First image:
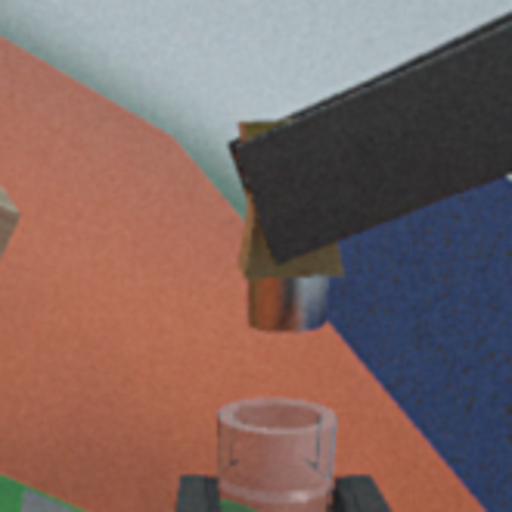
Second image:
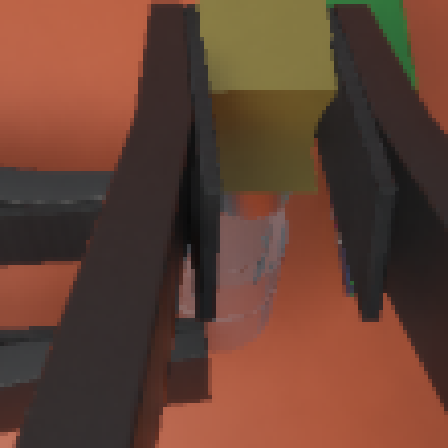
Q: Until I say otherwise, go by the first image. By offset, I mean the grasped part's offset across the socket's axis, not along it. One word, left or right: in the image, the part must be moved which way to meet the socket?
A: left

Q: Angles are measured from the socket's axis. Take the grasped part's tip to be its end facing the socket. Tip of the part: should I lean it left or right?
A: Left.

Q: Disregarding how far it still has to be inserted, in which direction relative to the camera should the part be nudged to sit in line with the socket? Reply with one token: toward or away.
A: toward

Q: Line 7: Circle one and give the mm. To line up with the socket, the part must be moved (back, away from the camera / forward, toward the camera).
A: Forward, toward the camera, 2 mm
